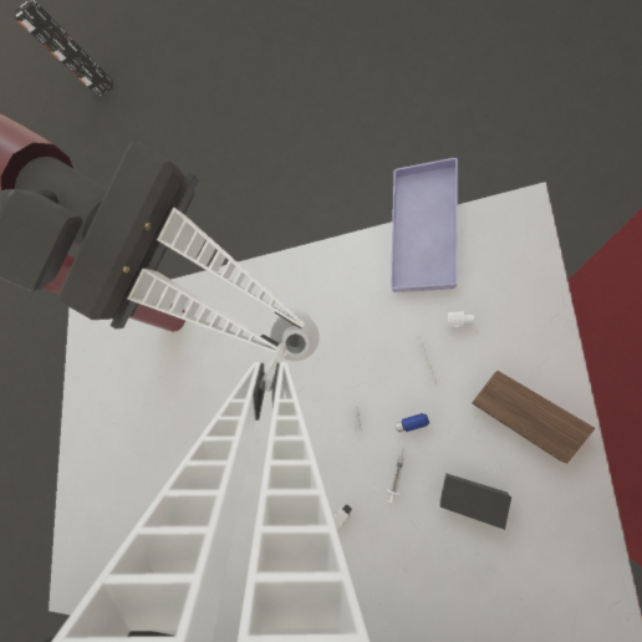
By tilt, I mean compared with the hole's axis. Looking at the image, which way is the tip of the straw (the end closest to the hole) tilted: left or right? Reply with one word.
right
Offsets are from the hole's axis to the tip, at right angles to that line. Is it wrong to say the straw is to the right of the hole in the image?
Yes
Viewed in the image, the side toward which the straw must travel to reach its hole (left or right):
Right
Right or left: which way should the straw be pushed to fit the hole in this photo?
It should be pushed to the right.
